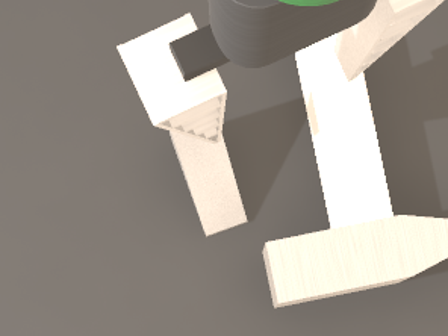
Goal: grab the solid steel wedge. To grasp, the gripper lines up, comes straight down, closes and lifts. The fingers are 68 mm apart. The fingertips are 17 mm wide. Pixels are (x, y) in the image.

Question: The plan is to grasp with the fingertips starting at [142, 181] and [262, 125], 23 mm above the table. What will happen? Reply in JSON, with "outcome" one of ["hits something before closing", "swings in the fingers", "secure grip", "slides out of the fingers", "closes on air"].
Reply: {"outcome": "secure grip"}
